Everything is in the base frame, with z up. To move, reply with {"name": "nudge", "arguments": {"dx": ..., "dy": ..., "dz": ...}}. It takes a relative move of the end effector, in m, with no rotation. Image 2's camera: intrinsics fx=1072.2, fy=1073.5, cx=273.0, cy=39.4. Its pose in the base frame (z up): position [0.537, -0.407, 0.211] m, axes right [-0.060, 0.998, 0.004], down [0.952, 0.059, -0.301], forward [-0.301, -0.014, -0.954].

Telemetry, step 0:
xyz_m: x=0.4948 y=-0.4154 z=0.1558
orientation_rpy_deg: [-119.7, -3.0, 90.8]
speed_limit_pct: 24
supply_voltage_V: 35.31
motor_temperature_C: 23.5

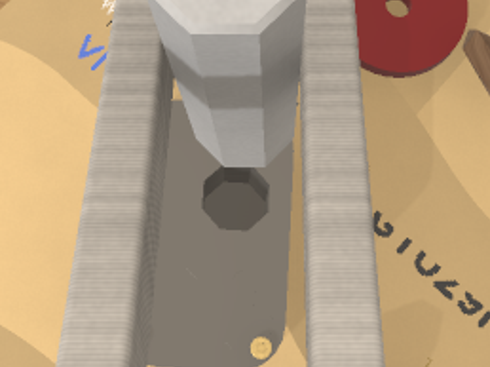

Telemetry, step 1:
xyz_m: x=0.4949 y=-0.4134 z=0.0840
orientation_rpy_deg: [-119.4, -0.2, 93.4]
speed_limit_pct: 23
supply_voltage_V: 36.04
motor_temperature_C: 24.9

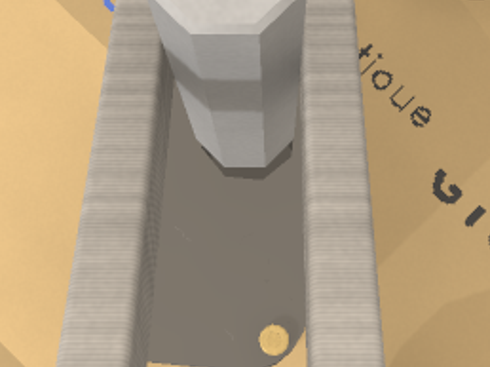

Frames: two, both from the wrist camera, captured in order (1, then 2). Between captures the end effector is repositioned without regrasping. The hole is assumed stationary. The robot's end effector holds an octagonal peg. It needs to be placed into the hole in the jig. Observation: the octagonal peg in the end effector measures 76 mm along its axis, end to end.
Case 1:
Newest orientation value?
[-119.4, -0.2, 93.4]
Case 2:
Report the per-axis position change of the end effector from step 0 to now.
x=0.0001 y=0.0020 z=-0.0718
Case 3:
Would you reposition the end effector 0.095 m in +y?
{"name": "nudge", "arguments": {"dx": 0.0000, "dy": 0.0950, "dz": 0.0000}}
